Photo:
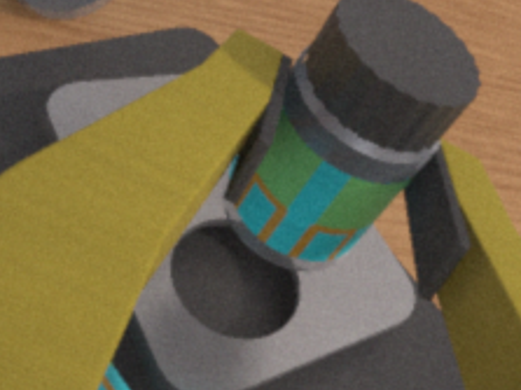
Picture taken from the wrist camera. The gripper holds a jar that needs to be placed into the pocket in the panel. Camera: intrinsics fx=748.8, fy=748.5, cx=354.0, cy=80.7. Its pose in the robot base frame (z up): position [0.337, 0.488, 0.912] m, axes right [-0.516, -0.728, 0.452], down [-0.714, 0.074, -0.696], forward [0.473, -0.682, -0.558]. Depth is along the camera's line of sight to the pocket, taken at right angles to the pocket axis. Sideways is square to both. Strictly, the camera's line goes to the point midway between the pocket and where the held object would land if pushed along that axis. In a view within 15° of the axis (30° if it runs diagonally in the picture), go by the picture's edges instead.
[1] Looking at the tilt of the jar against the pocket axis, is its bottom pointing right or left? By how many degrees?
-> left, 2 degrees
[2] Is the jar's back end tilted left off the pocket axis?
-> no
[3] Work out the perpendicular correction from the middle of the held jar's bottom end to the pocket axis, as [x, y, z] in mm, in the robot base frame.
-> [1.2, 0.4, 0.0]
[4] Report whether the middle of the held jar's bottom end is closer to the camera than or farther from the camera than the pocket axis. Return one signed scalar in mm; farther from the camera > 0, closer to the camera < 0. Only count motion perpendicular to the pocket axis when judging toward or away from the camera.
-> -0.3
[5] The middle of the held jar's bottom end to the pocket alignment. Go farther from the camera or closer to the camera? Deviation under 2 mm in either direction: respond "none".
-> none
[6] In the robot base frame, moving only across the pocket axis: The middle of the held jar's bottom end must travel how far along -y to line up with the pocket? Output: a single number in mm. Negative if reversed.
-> -0.4
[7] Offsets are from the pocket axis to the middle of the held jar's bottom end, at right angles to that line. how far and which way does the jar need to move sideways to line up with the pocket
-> 1.2 mm left
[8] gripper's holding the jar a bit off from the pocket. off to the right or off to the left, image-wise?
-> to the right
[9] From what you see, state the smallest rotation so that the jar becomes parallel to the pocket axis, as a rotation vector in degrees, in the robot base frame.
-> [0, 2, 0]
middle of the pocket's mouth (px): (237, 275)
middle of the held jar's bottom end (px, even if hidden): (285, 212)
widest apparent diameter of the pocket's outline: 138 px
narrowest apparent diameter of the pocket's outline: 111 px
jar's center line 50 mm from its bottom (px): (409, 45)
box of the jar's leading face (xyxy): [227, 163, 340, 267]
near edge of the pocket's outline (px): (203, 325)
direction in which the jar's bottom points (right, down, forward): [-0.47, 0.67, 0.57]
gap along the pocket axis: 25.4 mm
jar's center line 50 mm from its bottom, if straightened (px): (402, 39)
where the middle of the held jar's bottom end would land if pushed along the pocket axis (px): (241, 279)
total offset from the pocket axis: 1.2 mm
